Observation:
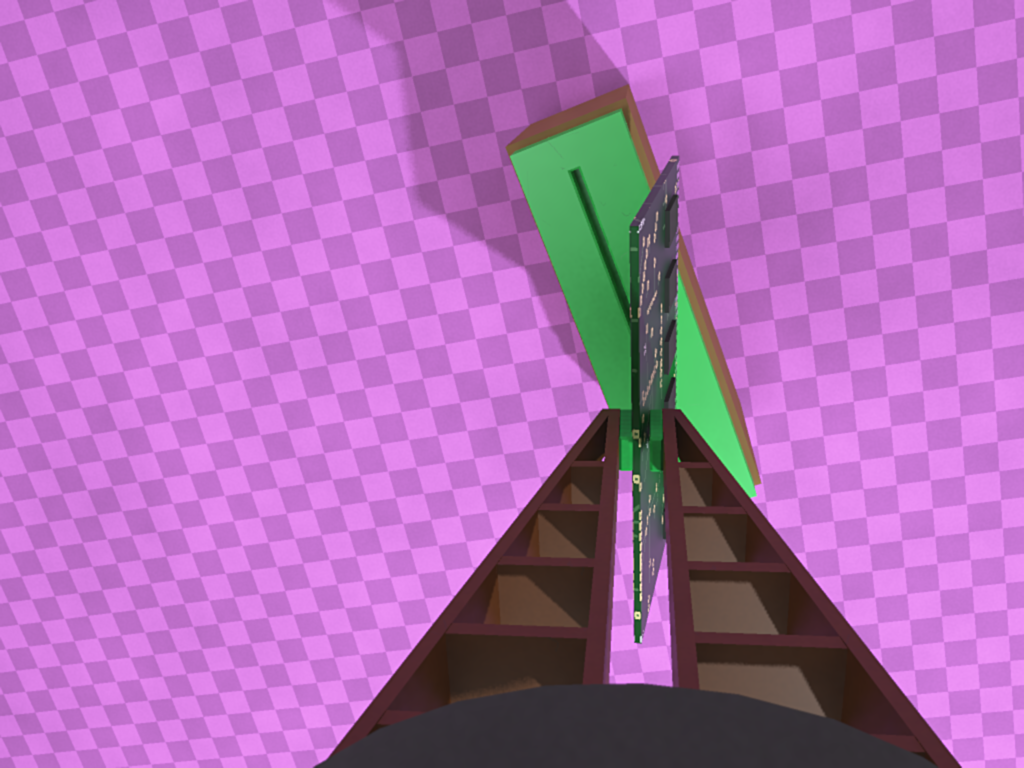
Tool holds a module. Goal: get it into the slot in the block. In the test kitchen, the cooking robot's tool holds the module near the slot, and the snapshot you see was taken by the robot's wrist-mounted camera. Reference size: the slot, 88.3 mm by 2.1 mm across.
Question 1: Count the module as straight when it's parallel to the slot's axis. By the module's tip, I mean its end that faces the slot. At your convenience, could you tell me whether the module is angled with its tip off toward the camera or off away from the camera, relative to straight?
Toward

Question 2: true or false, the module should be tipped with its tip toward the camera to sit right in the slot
false

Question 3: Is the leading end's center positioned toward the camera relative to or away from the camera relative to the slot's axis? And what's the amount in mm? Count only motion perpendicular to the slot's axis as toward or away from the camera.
Toward, 1.9 mm

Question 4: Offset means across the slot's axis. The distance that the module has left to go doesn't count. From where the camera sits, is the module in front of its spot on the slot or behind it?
in front

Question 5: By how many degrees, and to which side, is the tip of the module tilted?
9.2° to the right

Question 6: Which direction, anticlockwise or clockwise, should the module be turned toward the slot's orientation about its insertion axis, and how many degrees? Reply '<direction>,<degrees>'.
anticlockwise,19.6

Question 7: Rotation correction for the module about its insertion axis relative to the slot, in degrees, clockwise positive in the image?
-19.6

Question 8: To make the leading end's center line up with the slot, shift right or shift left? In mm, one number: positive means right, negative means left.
-8.4
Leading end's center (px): [673, 343]
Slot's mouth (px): [638, 339]
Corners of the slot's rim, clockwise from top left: [572, 178], [581, 175], [697, 485], [689, 488]
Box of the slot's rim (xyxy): [572, 175, 697, 488]
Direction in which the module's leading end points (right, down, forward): [0.28, -0.42, 0.86]
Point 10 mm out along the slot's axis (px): [638, 352]
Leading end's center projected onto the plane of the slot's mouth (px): [672, 330]
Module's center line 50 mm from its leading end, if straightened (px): [682, 426]
